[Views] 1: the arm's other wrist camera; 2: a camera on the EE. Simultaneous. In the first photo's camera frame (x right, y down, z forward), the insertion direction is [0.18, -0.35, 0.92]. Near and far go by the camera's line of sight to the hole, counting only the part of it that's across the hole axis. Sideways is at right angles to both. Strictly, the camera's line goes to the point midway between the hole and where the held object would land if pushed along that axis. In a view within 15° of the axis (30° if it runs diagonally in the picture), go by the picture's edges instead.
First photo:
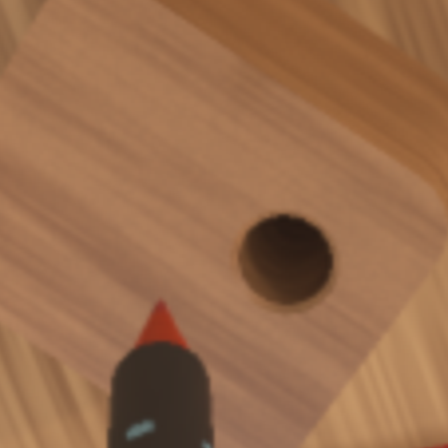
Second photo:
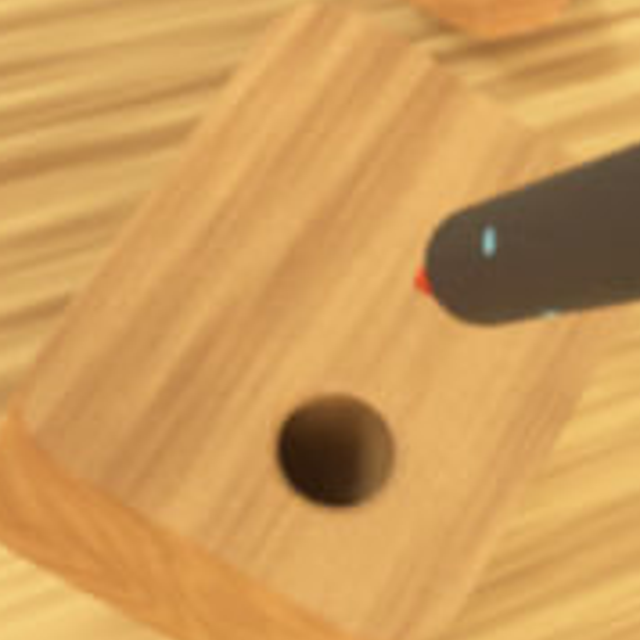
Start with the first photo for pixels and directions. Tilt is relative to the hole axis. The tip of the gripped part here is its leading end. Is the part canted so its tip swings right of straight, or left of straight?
Left
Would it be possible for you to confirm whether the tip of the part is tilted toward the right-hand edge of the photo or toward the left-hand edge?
It is tilted toward the left-hand edge.
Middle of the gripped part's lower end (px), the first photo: [160, 304]
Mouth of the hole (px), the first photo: [284, 262]
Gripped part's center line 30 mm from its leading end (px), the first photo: [160, 429]
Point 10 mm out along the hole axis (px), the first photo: [273, 291]
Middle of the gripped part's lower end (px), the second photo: [418, 283]
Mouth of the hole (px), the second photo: [339, 448]
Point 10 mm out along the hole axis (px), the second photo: [365, 428]
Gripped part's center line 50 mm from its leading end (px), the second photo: [608, 232]
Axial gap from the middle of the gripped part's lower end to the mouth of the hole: 21.4 mm
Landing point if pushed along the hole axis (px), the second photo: [357, 340]
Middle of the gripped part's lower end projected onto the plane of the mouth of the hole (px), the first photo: [195, 241]
